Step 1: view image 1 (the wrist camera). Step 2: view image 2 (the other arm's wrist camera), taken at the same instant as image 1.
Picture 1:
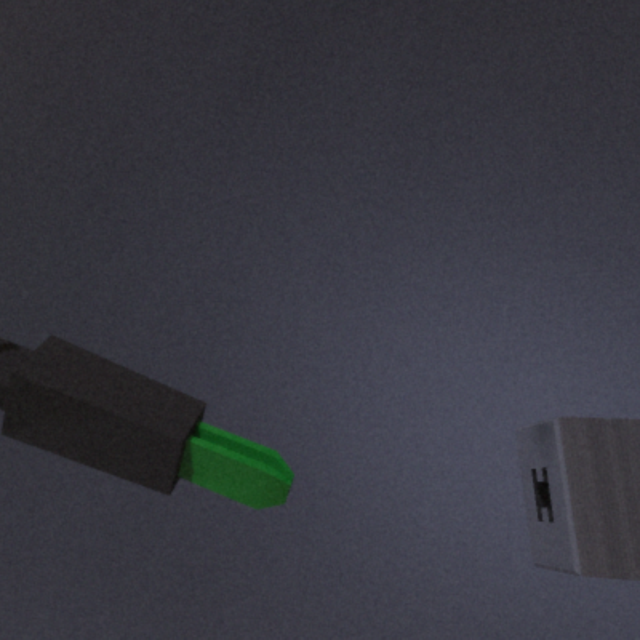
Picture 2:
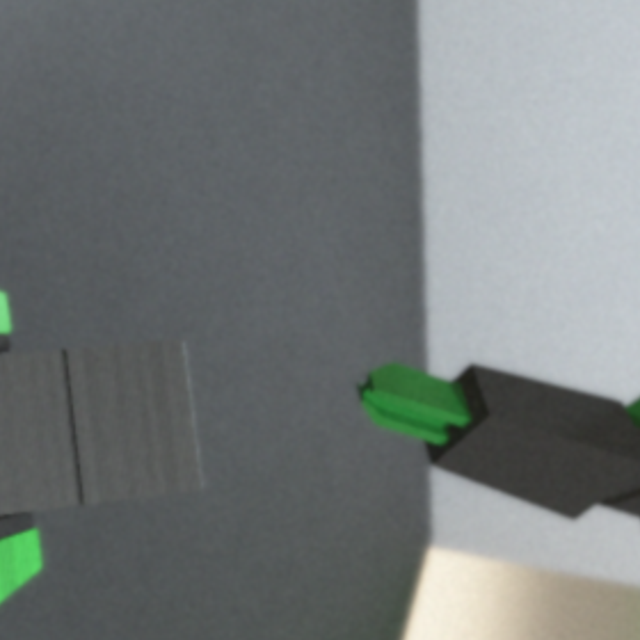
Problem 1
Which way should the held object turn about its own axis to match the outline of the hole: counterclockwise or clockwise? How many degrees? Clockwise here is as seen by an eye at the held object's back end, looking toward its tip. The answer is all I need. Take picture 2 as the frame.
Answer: 34 degrees counterclockwise
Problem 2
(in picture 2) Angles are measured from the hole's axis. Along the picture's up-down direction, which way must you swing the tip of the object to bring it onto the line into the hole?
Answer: Downward
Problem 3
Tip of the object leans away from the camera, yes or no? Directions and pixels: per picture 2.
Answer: No
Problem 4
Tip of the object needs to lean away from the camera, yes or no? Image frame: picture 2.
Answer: Yes
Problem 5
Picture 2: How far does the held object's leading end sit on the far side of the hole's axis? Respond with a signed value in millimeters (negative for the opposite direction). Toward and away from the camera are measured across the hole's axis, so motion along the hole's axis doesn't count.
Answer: 1.0
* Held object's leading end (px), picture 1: [289, 489]
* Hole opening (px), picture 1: [542, 494]
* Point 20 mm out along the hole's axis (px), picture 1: [330, 483]
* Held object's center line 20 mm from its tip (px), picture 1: [119, 420]
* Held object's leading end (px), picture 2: [365, 387]
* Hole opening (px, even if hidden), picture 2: [164, 416]
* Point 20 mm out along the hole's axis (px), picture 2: [337, 397]
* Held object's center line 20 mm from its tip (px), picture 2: [512, 434]
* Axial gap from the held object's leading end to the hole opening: 24.1 mm
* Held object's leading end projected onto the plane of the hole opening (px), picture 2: [159, 408]
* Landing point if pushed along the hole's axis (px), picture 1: [540, 503]
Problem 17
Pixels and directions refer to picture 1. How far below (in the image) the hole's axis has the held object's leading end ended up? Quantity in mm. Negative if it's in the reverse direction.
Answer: 0.8
